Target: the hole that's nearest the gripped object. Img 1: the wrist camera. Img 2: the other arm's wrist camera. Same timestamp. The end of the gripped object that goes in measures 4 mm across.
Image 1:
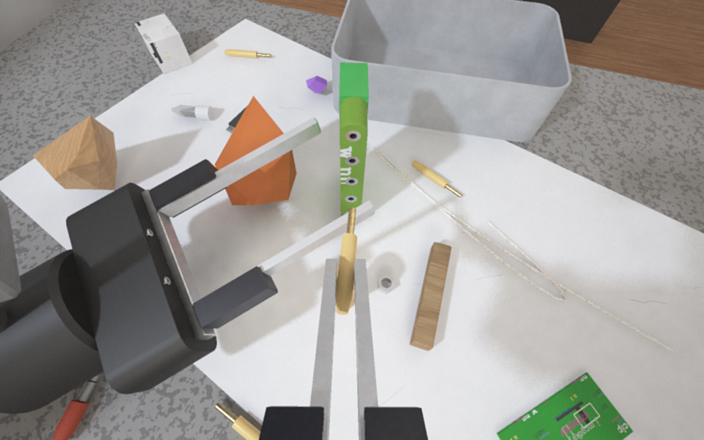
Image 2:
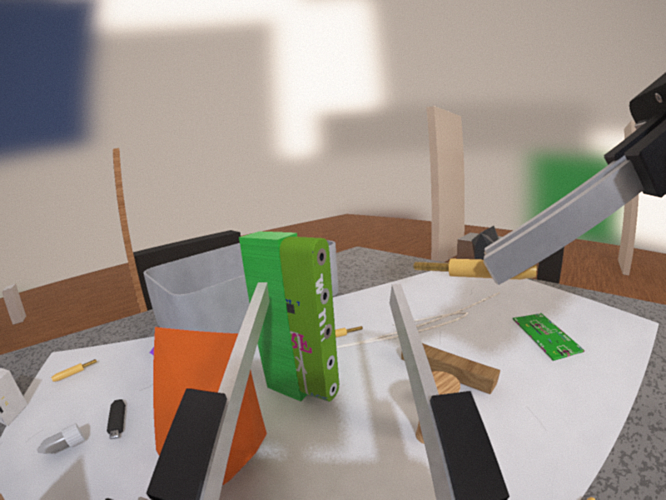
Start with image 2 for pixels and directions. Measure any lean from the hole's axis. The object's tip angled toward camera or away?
away
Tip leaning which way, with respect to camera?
Away from the camera.
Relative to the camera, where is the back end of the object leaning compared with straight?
Toward the camera
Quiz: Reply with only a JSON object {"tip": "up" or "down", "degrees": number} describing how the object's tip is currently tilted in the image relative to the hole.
{"tip": "down", "degrees": 2}
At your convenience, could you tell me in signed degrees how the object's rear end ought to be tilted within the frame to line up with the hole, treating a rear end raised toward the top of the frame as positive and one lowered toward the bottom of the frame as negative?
-2°
